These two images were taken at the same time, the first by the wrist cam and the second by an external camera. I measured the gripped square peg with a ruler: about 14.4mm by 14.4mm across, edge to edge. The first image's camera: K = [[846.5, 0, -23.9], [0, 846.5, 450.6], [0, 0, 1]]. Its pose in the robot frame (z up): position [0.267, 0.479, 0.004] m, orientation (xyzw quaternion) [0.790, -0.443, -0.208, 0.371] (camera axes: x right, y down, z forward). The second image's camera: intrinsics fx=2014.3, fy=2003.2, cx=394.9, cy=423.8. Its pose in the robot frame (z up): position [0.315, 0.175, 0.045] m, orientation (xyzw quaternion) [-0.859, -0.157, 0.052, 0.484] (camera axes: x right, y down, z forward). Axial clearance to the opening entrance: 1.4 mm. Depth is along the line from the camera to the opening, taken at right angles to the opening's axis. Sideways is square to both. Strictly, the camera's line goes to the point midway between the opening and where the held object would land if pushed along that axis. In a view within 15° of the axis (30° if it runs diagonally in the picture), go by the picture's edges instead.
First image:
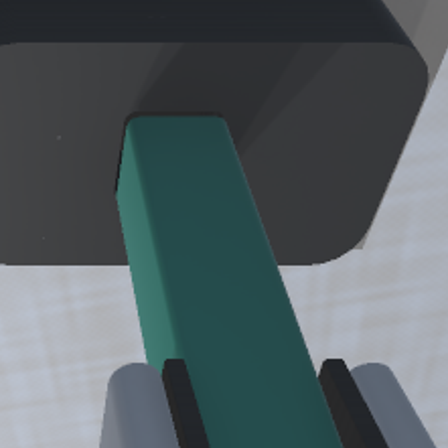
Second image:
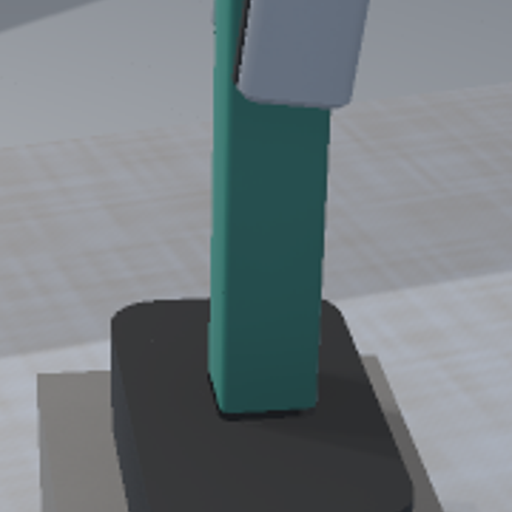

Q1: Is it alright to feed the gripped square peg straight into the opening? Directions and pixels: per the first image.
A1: Yes. It's lined up and straight, so push it straight in.
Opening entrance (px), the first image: (167, 157)
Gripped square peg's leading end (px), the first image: (169, 162)
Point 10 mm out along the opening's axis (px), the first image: (177, 195)
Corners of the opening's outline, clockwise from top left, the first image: (125, 111), (227, 111), (206, 199), (112, 199)
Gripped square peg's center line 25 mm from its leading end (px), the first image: (197, 267)
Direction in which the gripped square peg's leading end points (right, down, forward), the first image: [0.00, -0.77, 0.64]
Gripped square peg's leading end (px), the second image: (262, 385)
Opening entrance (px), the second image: (261, 393)
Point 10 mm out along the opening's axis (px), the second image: (263, 335)
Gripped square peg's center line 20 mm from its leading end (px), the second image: (265, 267)
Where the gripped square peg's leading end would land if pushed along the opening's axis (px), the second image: (261, 393)
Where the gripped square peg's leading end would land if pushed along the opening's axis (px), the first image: (168, 157)
